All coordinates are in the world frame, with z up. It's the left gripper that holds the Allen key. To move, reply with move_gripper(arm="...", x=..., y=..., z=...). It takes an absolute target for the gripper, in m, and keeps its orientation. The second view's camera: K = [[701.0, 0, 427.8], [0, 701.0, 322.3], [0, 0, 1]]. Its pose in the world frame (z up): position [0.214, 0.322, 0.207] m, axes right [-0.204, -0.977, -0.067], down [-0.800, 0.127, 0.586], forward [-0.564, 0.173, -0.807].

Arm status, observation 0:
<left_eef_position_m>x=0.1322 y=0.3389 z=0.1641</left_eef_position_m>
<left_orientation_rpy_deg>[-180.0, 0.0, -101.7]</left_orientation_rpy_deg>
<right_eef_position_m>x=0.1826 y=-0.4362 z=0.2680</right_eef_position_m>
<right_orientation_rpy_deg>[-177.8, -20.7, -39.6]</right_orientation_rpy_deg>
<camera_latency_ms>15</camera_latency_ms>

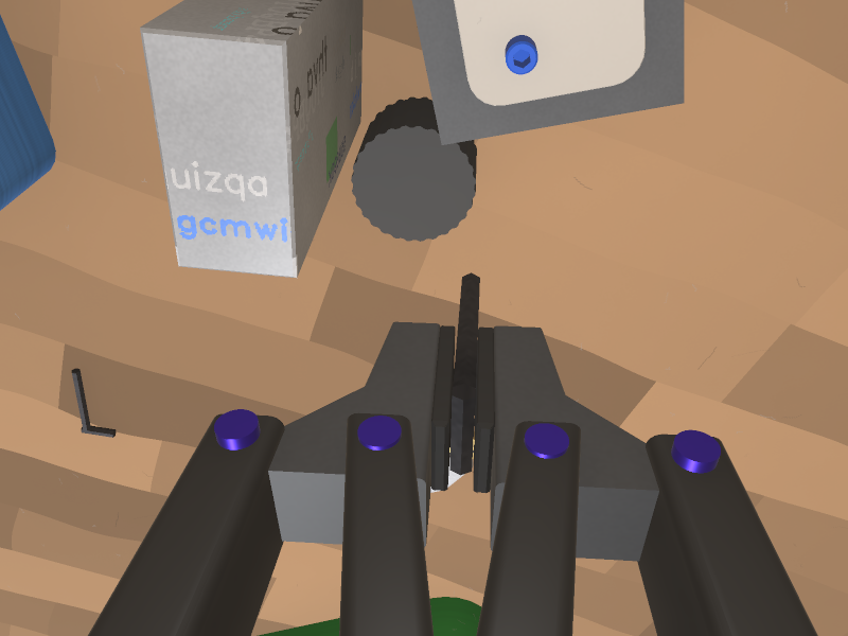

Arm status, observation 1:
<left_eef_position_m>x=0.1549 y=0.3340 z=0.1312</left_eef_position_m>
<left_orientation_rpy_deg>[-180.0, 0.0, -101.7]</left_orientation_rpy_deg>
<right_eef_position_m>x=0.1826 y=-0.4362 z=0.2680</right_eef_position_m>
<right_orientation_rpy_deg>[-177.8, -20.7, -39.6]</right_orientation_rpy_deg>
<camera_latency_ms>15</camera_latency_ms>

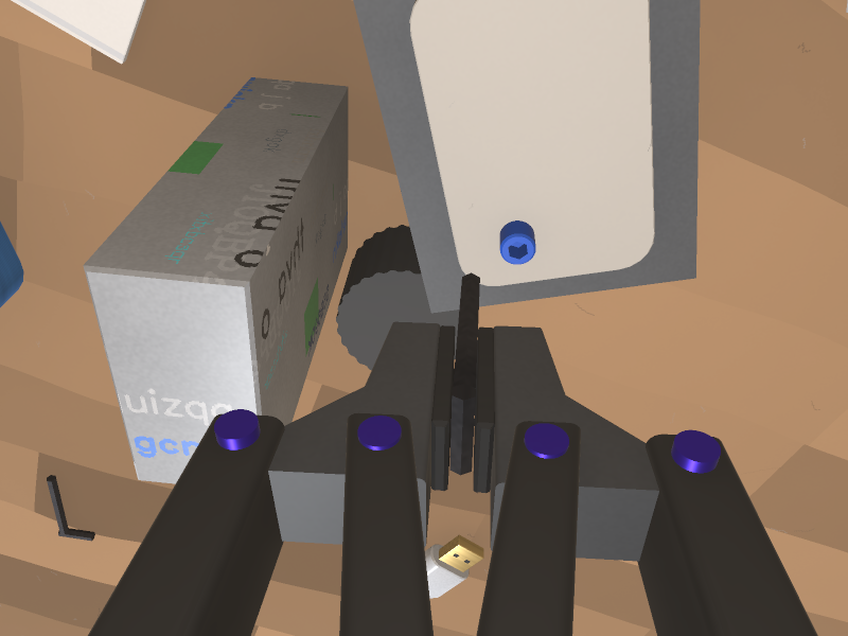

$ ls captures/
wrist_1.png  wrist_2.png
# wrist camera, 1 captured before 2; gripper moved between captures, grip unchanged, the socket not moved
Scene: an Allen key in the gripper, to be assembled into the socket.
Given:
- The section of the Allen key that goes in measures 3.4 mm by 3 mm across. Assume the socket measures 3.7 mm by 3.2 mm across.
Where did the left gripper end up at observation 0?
x=0.1322 y=0.3389 z=0.1641
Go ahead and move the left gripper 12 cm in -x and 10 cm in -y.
move_gripper(arm="left", x=0.0349, y=0.2340, z=0.1312)
